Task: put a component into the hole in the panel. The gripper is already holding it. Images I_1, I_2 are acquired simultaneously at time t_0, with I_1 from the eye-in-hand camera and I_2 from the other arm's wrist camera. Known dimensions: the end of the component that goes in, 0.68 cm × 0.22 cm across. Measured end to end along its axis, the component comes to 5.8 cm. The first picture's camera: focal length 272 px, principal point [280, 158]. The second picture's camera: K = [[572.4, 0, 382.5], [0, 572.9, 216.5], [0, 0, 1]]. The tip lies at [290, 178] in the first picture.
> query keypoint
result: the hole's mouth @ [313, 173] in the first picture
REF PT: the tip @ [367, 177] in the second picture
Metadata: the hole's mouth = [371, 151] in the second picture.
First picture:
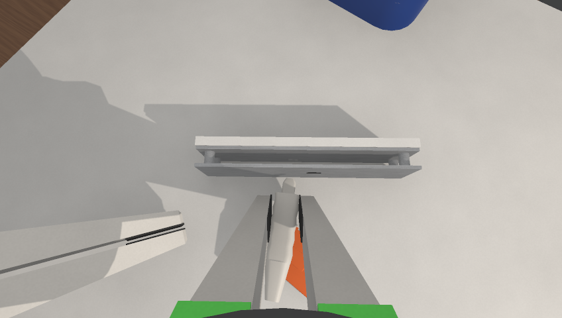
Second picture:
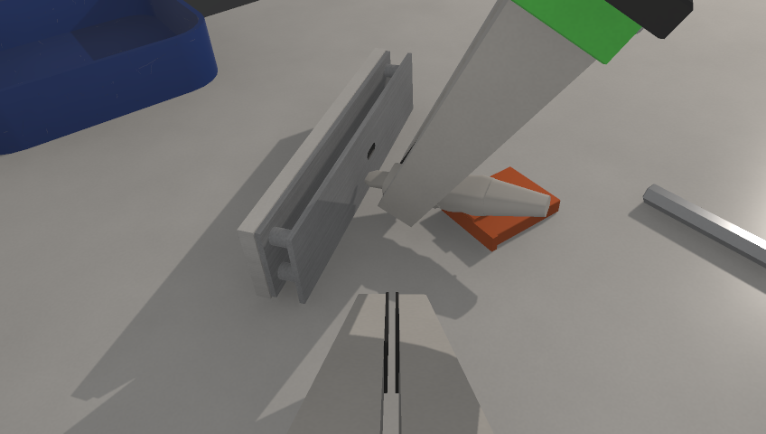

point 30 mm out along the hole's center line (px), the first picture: [314, 232]
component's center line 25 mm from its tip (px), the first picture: [282, 226]
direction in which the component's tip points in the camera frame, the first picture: [0.15, -0.92, 0.36]
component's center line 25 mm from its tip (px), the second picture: [438, 188]
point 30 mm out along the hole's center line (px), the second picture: [458, 163]
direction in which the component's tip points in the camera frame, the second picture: [-0.88, -0.17, 0.44]
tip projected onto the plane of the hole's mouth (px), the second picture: [359, 176]
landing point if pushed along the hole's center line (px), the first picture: [290, 173]

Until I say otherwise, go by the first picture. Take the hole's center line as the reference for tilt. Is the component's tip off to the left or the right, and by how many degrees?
The right, 7°

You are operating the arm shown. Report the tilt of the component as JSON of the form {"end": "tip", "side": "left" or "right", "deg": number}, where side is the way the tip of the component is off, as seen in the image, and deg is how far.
{"end": "tip", "side": "right", "deg": 7}

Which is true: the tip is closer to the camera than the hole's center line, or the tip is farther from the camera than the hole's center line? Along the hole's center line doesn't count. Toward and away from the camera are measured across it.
farther

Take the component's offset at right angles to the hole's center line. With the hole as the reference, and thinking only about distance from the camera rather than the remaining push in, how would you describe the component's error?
Further from the camera than the target

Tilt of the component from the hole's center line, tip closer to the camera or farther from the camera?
farther

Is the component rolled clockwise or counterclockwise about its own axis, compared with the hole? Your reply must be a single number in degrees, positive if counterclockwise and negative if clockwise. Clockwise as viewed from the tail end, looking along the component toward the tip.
10

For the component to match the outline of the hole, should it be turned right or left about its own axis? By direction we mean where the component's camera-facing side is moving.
right

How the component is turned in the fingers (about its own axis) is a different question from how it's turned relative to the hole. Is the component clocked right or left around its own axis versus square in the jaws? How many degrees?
9° left

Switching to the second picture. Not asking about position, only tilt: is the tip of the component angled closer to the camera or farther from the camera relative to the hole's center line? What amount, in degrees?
10° farther
